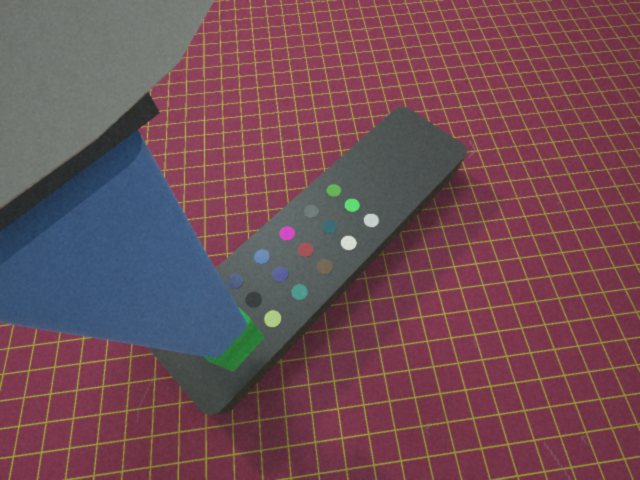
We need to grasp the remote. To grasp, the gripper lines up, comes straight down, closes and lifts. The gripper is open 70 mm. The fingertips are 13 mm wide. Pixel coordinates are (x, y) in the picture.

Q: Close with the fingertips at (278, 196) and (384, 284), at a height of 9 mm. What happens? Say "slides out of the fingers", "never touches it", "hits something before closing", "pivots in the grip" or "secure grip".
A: secure grip
